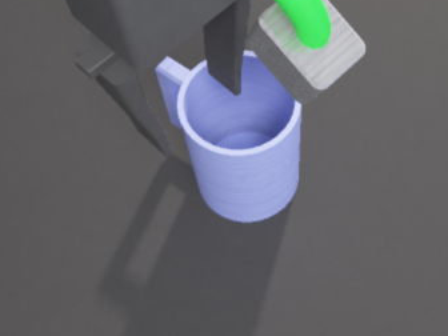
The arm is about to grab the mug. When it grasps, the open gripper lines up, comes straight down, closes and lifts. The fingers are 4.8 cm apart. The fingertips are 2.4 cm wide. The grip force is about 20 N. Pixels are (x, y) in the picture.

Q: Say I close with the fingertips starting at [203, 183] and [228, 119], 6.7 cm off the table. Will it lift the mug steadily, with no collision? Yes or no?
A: Yes
